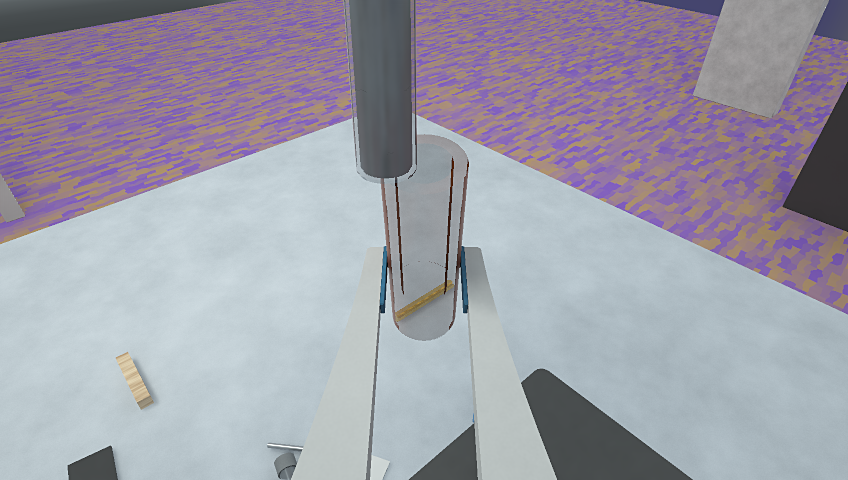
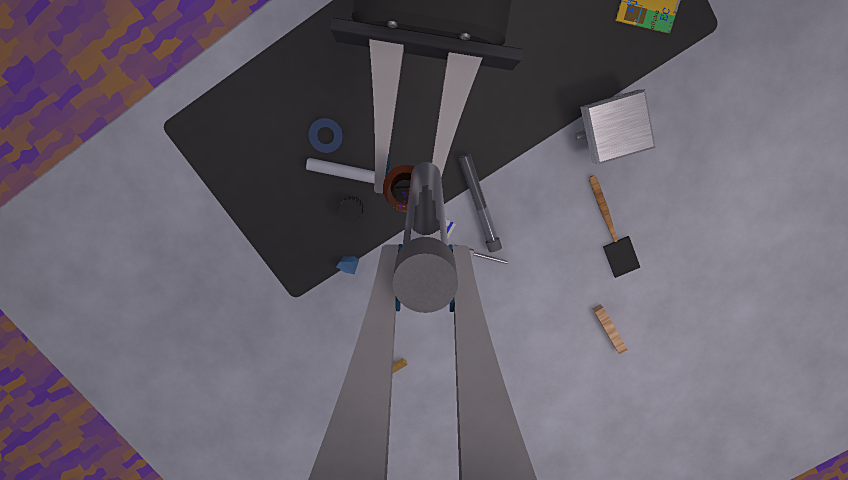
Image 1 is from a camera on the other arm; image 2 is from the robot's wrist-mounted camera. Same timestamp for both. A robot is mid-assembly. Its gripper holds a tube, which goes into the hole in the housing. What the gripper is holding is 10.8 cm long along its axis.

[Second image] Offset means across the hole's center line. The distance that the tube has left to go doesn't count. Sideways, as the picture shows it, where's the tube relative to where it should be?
Too far right
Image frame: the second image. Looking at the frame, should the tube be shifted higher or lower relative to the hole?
Lower
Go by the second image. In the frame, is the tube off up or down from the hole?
up
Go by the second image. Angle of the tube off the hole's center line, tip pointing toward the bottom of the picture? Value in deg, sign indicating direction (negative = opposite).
-18
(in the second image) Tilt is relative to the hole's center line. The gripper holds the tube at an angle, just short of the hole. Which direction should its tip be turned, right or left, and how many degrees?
Left, 3 degrees
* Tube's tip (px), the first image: (386, 172)
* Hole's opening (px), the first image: (424, 162)
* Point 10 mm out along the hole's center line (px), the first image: (424, 126)
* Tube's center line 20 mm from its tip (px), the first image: (382, 75)
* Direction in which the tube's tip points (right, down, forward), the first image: [0.00, 0.85, 0.53]
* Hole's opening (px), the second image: (405, 187)
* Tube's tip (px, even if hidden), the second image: (426, 176)
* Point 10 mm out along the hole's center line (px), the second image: (406, 186)
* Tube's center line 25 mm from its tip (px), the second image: (425, 191)
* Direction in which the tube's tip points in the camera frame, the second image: [0.01, -0.35, 0.94]
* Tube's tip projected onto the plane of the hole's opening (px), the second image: (425, 176)
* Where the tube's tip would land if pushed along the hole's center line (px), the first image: (387, 181)
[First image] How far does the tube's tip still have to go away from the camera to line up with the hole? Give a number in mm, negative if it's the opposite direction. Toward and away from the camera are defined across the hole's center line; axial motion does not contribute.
+5.7
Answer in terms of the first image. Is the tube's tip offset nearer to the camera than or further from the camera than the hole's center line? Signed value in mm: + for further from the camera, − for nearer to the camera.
-5.7
